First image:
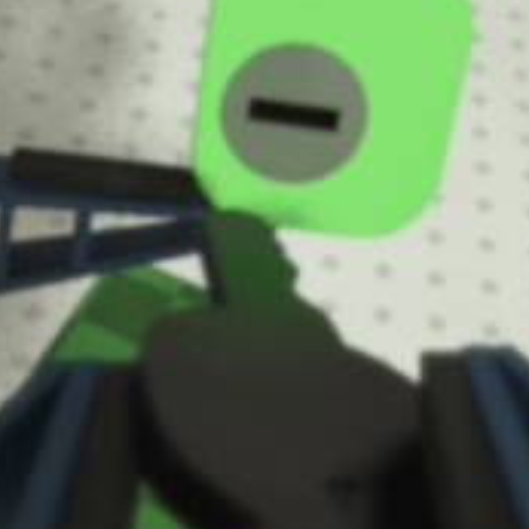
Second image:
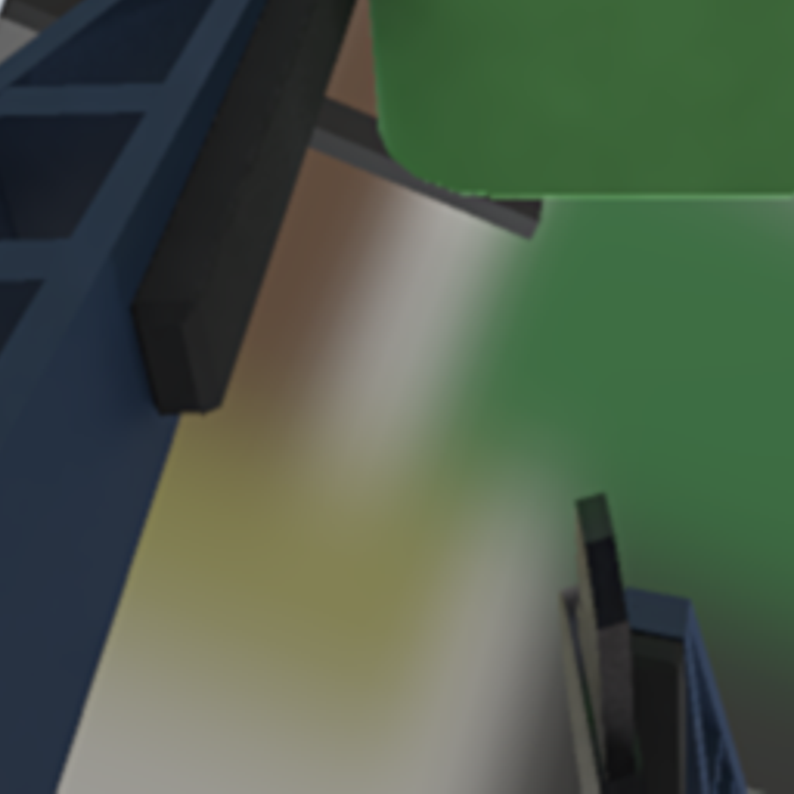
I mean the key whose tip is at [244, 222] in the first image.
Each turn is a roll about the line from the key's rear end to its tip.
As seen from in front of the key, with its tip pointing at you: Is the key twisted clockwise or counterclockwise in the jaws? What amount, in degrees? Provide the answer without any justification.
counterclockwise, 26°
